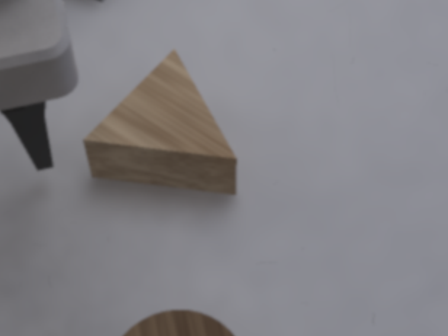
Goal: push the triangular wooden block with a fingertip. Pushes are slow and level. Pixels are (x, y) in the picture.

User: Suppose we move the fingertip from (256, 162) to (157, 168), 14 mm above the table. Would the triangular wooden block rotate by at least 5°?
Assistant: Yes
